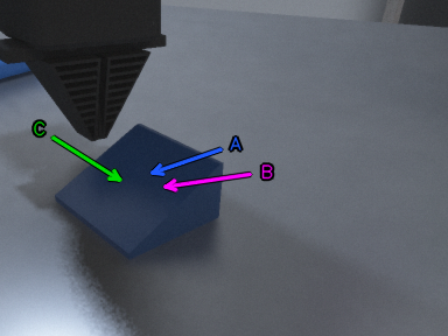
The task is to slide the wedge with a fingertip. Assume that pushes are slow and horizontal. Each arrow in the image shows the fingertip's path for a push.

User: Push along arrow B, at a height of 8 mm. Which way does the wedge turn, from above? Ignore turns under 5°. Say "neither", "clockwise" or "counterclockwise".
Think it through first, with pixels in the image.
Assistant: The push goes from [249, 174] to [165, 186].
In the image, it goes mostly left.
The center of mass is at [147, 186].
The push's line passes through the center of mass.
Pushing left, through the center of mass, slides it with almost no turn.
Answer: neither
